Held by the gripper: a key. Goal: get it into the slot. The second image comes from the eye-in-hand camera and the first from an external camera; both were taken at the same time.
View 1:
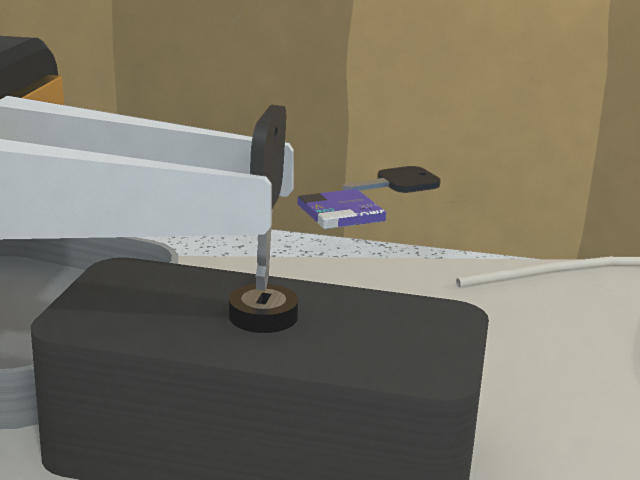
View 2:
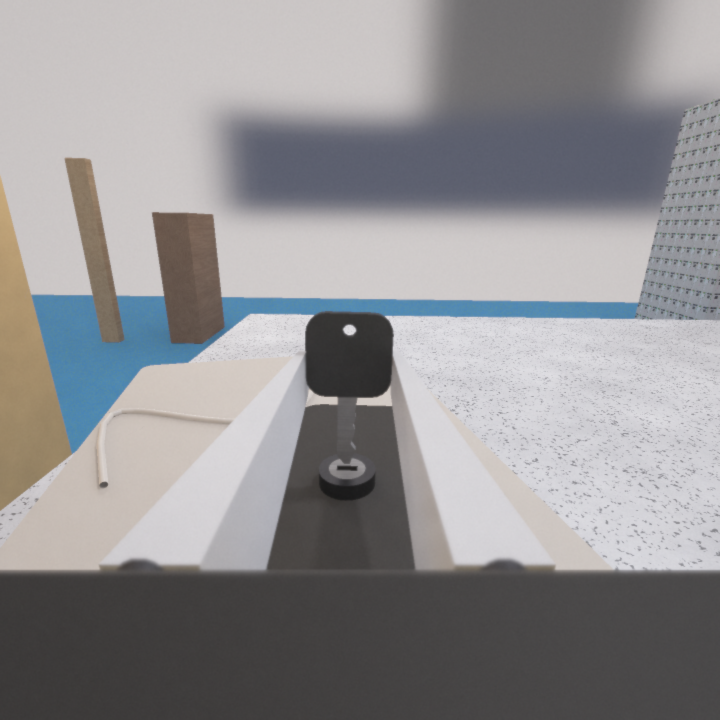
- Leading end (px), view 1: [261, 288]
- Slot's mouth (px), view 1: [263, 298]
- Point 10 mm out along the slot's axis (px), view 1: [264, 267]
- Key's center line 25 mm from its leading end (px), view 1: [265, 209]
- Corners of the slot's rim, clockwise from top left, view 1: [262, 292], [272, 293], [265, 304], [255, 303]
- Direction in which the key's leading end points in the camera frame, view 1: [-0.07, 0.91, 0.42]
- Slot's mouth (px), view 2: [347, 468]
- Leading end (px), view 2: [347, 461]
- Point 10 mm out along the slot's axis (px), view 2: [347, 443]
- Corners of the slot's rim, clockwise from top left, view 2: [337, 465], [357, 466], [357, 471], [336, 470]
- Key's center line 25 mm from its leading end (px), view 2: [348, 395]
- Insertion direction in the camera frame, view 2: [-0.01, 0.95, 0.32]
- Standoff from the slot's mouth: 3.1 mm
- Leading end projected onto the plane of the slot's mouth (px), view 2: [347, 469]
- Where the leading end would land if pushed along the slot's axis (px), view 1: [261, 298]
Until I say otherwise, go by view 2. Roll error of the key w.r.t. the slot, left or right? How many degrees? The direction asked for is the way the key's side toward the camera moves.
2° right
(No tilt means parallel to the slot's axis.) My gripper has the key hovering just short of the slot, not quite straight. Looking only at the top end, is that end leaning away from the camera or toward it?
Away from the camera.
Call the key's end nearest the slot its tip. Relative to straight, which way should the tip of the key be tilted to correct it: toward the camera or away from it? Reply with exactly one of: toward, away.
away
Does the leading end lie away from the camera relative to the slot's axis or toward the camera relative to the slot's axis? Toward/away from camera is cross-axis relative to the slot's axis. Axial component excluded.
Toward
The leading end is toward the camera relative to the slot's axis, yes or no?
Yes
